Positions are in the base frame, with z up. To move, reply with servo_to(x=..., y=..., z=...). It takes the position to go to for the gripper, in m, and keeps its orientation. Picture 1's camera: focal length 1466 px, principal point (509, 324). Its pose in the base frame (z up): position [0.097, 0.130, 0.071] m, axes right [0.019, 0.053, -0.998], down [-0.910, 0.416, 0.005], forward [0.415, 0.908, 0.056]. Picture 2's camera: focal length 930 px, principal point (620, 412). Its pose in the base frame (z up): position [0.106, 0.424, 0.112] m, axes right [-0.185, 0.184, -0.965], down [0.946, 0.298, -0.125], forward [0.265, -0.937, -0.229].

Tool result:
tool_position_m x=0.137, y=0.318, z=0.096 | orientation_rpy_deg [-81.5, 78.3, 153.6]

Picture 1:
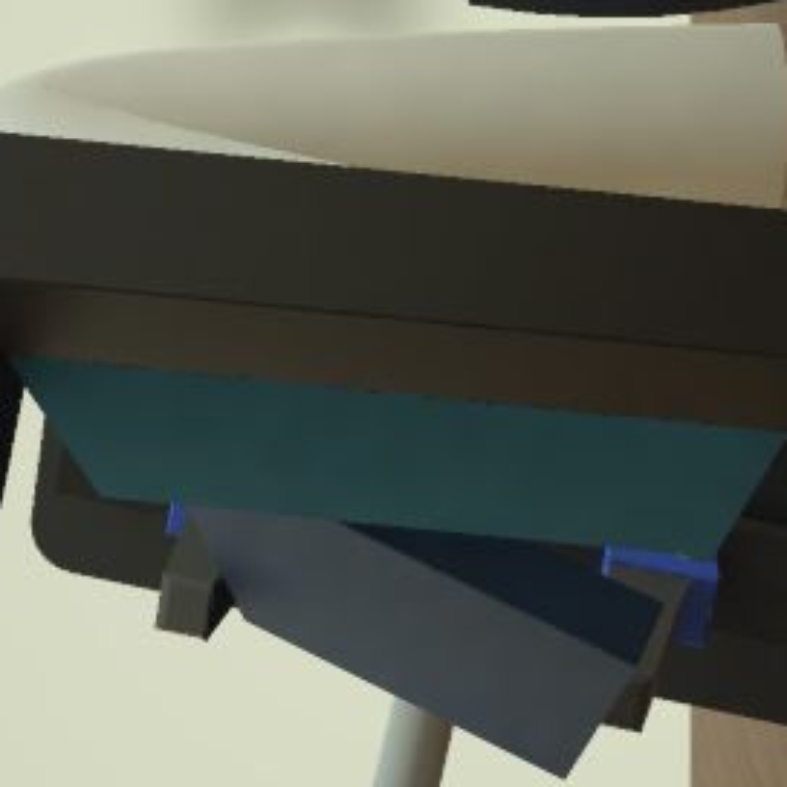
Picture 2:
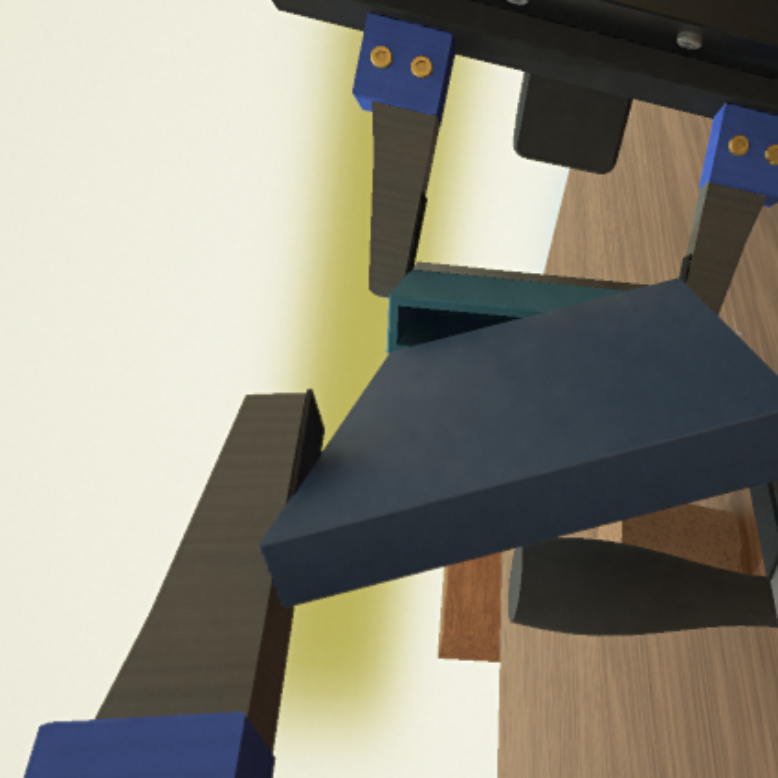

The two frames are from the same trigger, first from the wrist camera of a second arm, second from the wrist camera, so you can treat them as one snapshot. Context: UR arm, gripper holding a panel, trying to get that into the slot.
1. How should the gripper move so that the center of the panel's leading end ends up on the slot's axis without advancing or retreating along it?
servo_to(x=0.139, y=0.318, z=0.095)
